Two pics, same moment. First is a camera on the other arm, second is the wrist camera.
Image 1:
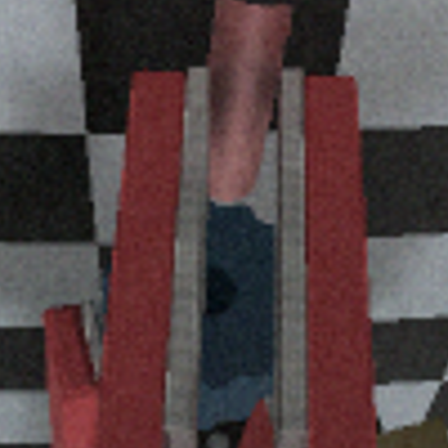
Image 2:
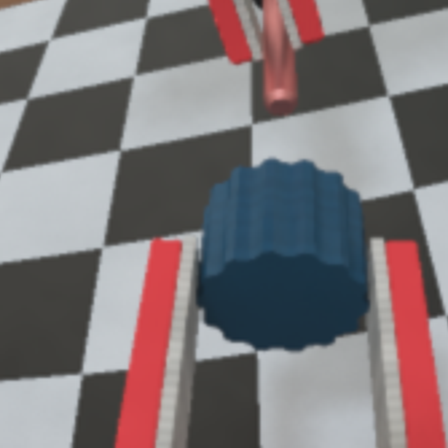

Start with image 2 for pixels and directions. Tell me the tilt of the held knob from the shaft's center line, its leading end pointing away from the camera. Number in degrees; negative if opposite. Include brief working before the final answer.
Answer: Leading end at (284, 214)
10 mm back along its center line: (283, 259)
If it were straight, that would be at (285, 259)
The difference has a component of 0.1 px away from the camera
At about 3.85 px/mm, that's 0.1 / 3.85 = 0.0 mm
Its tail end leans asin(0.0 / 10) = 0° that way
Answer: 0
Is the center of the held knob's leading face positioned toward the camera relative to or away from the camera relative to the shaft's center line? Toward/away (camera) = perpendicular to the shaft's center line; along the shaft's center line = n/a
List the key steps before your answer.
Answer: Image 2: leading end at (284, 214), shaft at (280, 106)
Image 1: leading end at (209, 290), shaft at (225, 178)
Let g be the gap along the axis, d the offset away from image 2's camera, and s the offset to the right in image 2
s ≈ -0.1 mm
In image 2 it looks 18.6 mm out along the axis: 0.64 g + 0.77 d = 18.6
In image 1 it looks 14.9 mm out along the axis: 0.45 g - 0.83 d - 0.32 s = 14.9
Solving: g = 30.6 mm, d = -1.3 mm
Answer: toward
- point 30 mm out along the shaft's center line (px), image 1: (208, 279)
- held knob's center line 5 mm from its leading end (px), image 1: (205, 304)
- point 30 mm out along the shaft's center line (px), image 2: (284, 217)
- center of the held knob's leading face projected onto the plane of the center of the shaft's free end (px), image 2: (280, 101)
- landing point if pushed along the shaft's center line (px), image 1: (227, 188)
